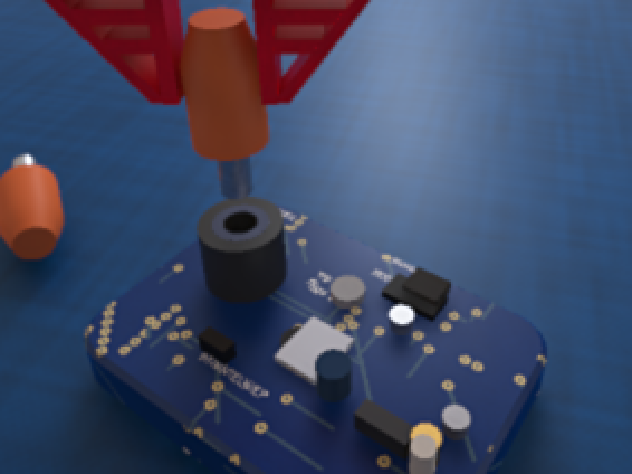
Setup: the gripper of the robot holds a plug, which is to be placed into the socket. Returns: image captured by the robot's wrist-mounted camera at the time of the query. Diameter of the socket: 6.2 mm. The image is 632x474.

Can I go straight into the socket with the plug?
Yes. It's lined up and straight, so push it straight in.
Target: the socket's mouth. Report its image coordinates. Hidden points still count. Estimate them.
[240, 222]
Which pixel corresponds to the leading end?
[237, 193]
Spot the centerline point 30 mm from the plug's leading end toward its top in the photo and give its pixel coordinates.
[218, 31]
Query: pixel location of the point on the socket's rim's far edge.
[239, 211]
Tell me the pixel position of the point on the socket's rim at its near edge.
[241, 233]
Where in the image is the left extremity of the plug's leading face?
[226, 195]
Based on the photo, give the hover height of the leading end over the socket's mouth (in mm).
6.4 mm
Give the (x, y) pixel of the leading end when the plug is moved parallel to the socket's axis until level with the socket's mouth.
[240, 222]
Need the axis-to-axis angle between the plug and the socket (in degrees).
0 degrees
